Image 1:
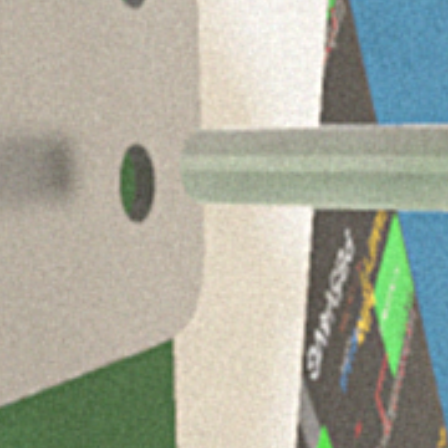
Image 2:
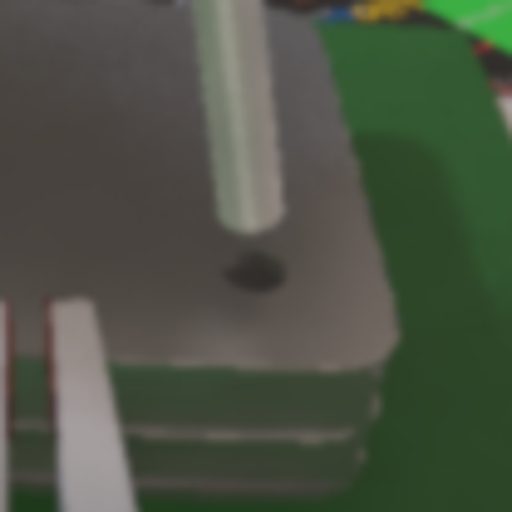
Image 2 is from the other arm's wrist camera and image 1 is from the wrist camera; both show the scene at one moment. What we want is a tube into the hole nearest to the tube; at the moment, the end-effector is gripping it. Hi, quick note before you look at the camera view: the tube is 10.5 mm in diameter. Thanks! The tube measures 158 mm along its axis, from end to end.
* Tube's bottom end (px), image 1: (203, 166)
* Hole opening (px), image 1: (137, 183)
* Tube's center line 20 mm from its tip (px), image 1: (331, 167)
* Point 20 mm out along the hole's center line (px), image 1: (271, 181)
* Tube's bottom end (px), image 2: (251, 212)
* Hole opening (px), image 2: (254, 271)
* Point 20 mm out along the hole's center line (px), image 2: (269, 176)
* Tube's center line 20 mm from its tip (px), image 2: (240, 114)
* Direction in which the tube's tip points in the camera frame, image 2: [0.17, 0.84, 0.52]
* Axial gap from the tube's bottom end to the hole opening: 10.8 mm
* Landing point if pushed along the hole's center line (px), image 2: (243, 262)
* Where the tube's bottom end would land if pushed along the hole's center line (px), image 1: (131, 167)

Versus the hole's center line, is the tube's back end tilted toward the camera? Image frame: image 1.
Yes

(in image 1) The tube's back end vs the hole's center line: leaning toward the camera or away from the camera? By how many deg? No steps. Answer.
Toward, 12 degrees

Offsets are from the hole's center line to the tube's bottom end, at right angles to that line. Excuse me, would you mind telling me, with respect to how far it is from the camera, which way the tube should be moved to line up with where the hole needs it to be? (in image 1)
Farther from the camera

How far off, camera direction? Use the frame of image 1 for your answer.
1.8 mm too close to the camera.
